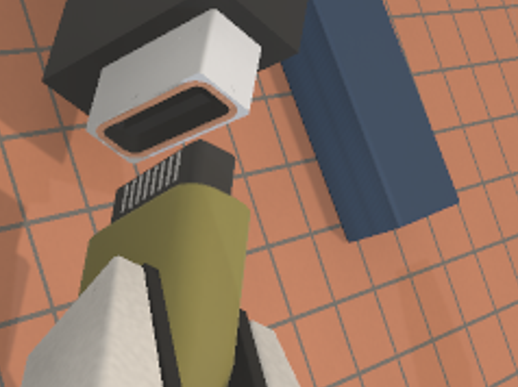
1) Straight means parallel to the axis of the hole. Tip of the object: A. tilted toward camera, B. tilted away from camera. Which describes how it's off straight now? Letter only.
A
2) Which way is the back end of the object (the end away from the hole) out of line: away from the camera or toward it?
Away from the camera
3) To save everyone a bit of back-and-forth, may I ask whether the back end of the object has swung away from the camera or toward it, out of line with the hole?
Away
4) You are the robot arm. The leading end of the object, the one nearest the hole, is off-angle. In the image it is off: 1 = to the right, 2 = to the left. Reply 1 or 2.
2
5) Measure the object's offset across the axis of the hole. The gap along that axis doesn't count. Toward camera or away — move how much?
3 mm away from the camera.
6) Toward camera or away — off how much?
3 mm toward the camera.
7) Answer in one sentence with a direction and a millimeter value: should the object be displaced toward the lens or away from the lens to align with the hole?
It should be displaced 3 mm away from the lens.
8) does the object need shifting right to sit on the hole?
no
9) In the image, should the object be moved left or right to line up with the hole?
Left
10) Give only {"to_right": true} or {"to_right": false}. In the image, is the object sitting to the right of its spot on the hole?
{"to_right": true}
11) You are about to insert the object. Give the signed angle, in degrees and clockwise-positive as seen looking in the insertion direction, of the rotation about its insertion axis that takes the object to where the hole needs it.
+9°
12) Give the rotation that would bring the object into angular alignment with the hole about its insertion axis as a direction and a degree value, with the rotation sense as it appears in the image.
clockwise 9 deg
